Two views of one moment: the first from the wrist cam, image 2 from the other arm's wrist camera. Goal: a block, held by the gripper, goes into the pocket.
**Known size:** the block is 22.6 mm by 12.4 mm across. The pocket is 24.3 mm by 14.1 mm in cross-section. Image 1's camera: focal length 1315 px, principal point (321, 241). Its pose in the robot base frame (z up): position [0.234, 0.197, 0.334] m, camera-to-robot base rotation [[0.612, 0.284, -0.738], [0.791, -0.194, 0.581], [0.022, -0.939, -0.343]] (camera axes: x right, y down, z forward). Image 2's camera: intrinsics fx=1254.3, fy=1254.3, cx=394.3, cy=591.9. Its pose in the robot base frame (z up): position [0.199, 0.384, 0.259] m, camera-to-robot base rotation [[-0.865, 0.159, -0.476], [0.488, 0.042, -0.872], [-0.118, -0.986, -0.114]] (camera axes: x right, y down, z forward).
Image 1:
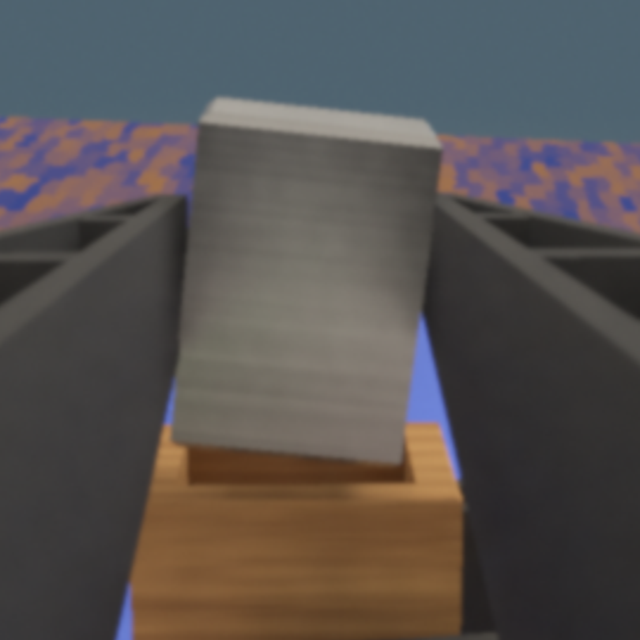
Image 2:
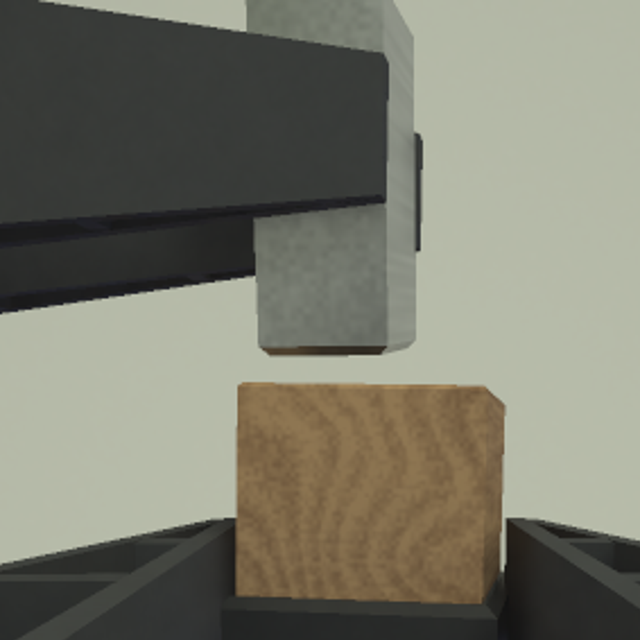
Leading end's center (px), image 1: (285, 437)
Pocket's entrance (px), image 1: (295, 458)
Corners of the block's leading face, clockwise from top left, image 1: (188, 408), (383, 428), (390, 467), (179, 446)
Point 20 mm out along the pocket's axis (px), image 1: (294, 275)
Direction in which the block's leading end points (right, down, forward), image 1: [-0.11, 0.97, 0.23]
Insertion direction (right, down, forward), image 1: [0.00, 0.98, 0.21]
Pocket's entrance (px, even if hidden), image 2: (386, 393)
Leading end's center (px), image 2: (343, 352)
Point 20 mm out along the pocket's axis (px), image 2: (390, 190)
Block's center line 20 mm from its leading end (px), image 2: (339, 147)
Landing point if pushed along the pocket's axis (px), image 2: (343, 392)
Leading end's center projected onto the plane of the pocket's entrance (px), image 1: (286, 475)

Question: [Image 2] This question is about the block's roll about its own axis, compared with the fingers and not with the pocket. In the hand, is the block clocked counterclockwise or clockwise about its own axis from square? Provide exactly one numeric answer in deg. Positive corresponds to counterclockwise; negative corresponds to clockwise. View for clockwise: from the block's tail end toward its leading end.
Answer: 0

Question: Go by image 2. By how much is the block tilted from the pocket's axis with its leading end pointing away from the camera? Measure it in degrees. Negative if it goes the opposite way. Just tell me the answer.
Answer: 6

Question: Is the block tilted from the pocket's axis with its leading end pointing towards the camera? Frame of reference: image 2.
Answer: No

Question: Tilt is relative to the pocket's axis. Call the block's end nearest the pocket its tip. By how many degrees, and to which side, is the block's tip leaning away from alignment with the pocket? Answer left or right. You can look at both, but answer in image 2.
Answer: 2 degrees, right

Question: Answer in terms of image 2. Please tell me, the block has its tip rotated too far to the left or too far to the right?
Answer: Too far to the right.

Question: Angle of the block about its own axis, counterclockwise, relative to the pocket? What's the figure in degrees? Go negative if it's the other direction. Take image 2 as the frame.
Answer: 0

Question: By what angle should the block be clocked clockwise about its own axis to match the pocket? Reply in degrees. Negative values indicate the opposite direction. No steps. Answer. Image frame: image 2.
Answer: 0

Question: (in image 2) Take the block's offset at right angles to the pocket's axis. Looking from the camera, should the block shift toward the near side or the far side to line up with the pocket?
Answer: Near side
